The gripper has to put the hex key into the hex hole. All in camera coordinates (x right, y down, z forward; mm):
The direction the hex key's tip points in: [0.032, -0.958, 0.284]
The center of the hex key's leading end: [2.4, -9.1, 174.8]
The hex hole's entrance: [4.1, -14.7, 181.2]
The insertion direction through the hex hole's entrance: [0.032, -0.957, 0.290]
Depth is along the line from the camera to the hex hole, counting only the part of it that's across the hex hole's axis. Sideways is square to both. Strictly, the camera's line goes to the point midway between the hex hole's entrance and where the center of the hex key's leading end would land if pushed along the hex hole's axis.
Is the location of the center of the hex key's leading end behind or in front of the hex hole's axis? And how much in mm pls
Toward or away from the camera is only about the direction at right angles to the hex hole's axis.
in front, 4.5 mm
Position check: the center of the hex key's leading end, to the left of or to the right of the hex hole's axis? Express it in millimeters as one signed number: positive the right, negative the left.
-1.4
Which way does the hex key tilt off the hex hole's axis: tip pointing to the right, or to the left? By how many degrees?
0°
